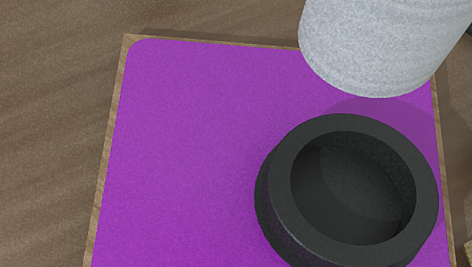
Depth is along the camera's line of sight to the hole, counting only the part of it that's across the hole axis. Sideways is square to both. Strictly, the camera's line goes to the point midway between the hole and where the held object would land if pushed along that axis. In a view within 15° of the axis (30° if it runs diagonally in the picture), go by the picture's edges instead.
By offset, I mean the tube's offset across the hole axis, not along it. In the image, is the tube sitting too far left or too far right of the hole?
Left

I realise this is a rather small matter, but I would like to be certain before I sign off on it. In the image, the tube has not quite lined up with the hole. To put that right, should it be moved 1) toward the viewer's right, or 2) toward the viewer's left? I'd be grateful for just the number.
1

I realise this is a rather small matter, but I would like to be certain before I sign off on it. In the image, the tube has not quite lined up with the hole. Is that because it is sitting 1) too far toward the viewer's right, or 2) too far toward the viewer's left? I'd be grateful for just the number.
2

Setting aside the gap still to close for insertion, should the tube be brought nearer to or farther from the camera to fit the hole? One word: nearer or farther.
nearer

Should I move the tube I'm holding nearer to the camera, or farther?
I should move it nearer.

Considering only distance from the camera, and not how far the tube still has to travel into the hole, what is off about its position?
It is too far from the camera
